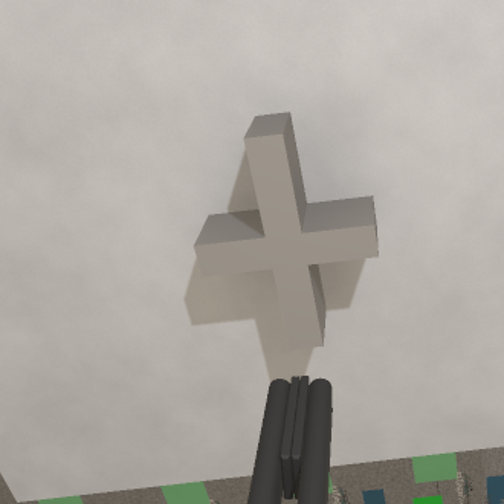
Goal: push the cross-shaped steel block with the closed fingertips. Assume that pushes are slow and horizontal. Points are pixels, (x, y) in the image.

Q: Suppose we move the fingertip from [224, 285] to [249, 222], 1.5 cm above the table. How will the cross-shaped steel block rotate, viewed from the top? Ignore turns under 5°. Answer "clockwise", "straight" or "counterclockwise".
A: clockwise
